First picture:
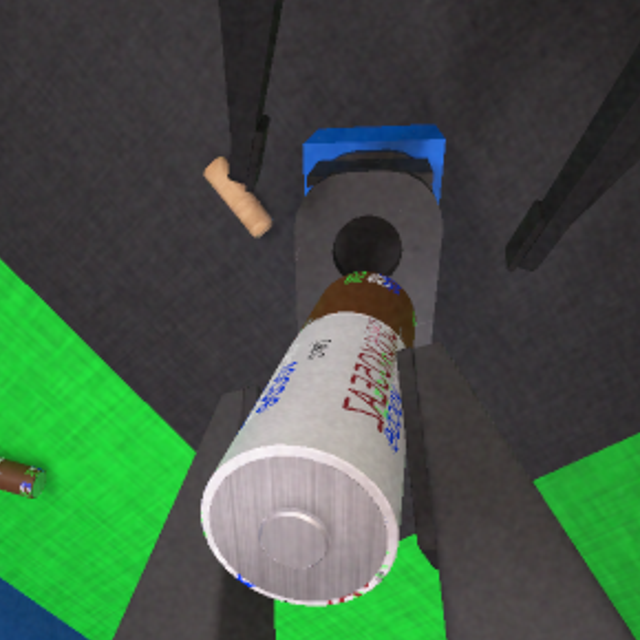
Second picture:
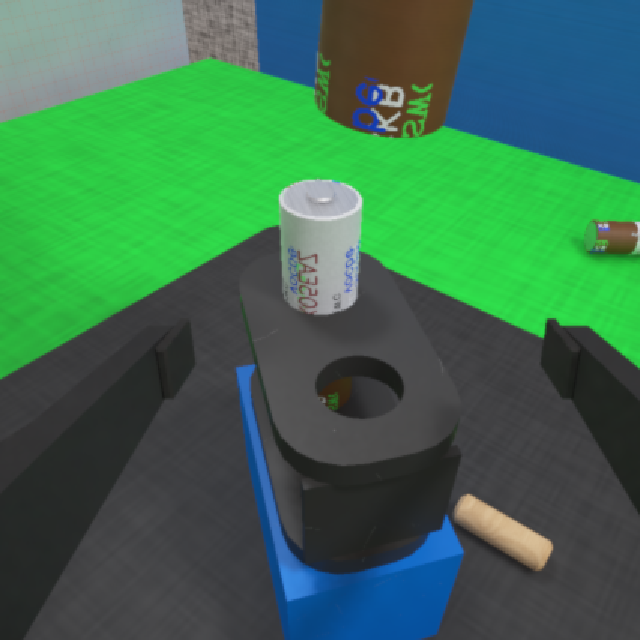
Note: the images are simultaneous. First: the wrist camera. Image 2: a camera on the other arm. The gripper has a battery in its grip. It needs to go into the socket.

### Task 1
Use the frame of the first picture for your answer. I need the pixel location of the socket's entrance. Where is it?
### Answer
(367, 251)
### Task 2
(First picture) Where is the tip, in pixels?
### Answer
(364, 322)
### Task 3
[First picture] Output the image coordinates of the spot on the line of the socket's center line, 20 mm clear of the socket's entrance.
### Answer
(364, 271)
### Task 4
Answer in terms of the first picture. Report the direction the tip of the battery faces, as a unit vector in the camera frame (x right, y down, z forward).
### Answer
[0.22, -0.49, 0.84]
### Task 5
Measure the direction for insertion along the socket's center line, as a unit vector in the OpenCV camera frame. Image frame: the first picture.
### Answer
[0.15, -0.56, 0.82]
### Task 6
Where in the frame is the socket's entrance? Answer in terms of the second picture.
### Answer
(359, 385)
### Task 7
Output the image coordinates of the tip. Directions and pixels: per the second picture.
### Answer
(380, 109)
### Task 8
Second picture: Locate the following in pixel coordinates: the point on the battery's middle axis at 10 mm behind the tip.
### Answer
(390, 41)
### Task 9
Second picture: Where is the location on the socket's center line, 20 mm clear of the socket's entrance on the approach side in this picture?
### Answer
(364, 321)
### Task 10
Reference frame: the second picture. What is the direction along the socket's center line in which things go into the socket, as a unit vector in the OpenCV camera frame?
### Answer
[-0.06, 0.73, 0.68]
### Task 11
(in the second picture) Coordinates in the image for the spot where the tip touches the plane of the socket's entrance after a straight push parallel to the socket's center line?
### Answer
(359, 397)
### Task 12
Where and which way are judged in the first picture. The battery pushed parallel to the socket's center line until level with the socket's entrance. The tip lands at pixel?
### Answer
(372, 238)
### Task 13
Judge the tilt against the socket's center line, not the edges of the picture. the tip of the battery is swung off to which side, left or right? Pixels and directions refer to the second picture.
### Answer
left
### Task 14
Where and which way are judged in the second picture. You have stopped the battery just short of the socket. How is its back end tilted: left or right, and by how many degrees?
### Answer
Right, 5°
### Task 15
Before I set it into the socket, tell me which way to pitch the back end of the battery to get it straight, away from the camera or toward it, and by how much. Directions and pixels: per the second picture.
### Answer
Away from the camera by 2°
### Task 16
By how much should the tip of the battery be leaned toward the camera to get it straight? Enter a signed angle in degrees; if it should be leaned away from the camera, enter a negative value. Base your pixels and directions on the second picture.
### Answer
2°
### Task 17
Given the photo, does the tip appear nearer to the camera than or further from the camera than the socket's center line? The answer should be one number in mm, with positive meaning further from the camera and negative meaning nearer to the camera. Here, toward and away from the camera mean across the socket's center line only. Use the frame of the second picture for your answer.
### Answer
-4.1
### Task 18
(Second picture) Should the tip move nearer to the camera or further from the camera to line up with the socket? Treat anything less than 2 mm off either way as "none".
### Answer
Further
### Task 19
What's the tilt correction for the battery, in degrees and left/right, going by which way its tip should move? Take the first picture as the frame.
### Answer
4° left
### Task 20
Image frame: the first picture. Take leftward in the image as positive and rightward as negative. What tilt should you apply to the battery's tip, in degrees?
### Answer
4°
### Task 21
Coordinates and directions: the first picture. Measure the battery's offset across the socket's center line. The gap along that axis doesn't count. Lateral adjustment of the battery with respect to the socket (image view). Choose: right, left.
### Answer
Left
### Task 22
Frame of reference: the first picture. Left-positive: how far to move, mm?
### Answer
1.2 mm
